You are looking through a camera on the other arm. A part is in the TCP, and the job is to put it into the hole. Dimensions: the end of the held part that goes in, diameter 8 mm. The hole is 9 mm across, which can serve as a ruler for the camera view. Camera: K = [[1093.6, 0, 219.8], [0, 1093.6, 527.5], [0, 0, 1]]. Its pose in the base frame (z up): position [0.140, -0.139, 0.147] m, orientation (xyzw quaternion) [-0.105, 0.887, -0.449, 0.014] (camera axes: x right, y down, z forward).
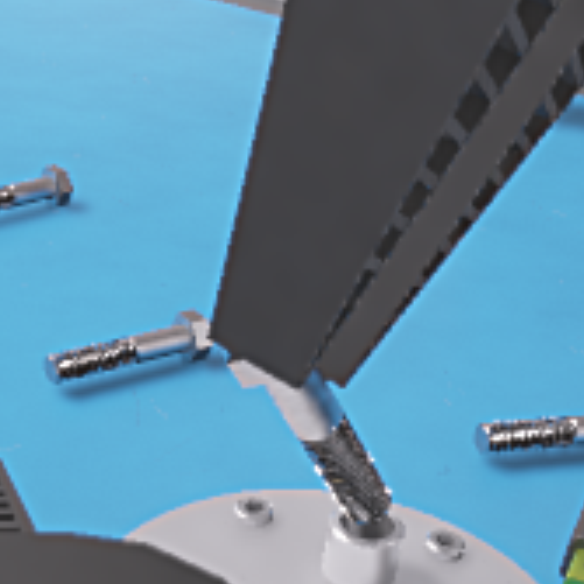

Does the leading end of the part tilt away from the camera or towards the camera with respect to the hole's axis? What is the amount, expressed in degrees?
Away, 27°

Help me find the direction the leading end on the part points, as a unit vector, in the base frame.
[-0.39, -0.41, -0.82]

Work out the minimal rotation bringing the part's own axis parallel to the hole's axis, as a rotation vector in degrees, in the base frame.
[25, -24, 0]

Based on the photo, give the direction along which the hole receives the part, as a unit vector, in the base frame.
[0.00, 0.00, -1.00]

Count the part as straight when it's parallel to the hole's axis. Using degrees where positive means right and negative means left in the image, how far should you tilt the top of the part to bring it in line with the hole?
23°

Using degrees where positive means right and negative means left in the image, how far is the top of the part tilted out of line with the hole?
-23°

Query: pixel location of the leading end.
(368, 505)

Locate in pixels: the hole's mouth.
(367, 523)

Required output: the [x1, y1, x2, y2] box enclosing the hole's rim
[339, 507, 394, 539]

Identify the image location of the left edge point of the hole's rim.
(340, 518)

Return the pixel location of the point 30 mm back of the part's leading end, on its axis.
(304, 397)

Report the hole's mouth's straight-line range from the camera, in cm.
18.0 cm

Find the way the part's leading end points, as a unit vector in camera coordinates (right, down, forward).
[0.41, 0.49, 0.77]

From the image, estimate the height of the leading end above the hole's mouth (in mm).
3.4 mm

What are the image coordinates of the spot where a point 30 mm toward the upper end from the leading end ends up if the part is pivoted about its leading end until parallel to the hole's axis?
(399, 337)

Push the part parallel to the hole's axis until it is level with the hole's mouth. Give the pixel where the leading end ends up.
(365, 522)
